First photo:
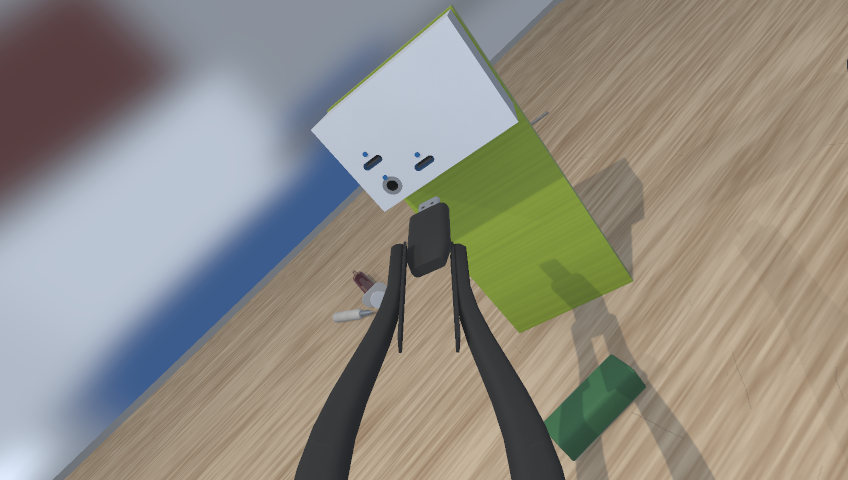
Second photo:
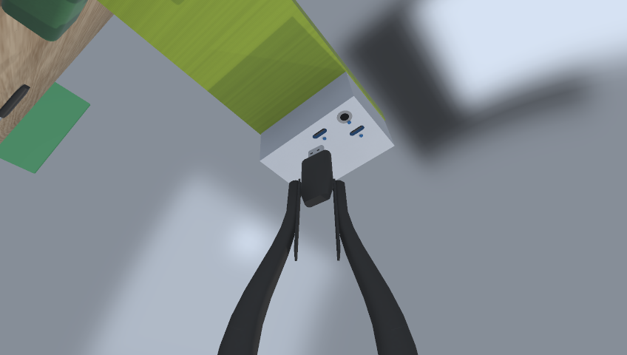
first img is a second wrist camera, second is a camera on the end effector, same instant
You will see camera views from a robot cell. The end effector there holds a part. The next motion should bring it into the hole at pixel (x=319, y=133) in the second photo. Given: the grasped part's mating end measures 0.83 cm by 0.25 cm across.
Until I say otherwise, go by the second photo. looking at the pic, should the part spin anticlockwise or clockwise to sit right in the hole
anticlockwise
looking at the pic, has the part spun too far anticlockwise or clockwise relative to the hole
clockwise
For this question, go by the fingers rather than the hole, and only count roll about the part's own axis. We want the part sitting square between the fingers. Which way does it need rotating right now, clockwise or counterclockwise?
It needs rotating clockwise, by 31°.
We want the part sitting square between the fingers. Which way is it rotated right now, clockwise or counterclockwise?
Right now it's rotated counterclockwise, by 31°.
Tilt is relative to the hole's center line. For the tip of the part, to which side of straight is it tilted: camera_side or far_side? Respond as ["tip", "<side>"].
["tip", "far_side"]
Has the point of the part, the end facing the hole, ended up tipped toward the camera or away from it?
Away from it
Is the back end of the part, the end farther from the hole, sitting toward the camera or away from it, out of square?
Toward the camera
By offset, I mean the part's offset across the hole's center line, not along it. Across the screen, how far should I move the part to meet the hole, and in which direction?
2.9 mm to the right
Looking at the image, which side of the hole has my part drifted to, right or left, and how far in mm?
Left, 2.9 mm
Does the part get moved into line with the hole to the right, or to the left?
right
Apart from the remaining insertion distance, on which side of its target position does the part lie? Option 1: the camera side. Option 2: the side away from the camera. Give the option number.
1
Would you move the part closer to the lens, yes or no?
No
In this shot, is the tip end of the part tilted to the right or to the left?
It's tilted to the right.
